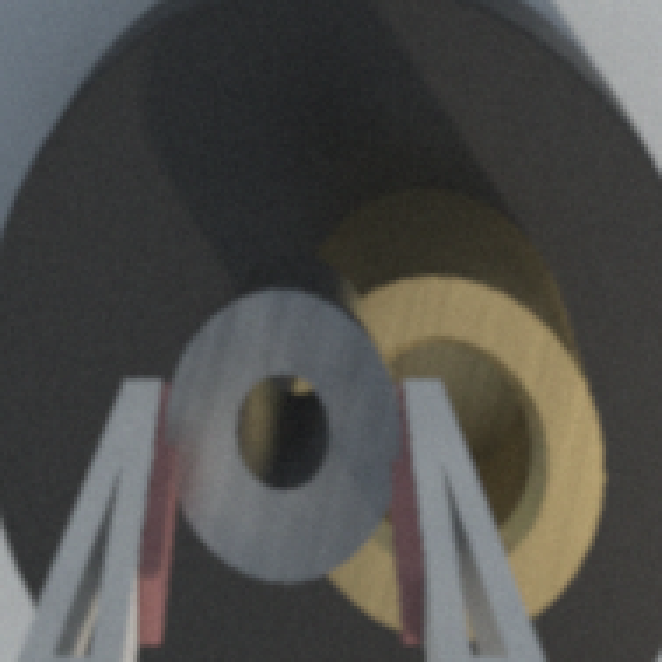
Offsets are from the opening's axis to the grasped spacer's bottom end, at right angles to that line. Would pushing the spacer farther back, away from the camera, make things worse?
No
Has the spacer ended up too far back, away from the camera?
No
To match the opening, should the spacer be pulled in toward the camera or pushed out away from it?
Pushed out
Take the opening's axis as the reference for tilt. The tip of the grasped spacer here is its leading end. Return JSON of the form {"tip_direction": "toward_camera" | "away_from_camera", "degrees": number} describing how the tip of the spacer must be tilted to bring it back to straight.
{"tip_direction": "toward_camera", "degrees": 8}
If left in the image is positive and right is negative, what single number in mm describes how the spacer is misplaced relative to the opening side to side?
+17.6 mm
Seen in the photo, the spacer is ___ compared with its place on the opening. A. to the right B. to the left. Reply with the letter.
B
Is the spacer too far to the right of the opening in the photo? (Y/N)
N
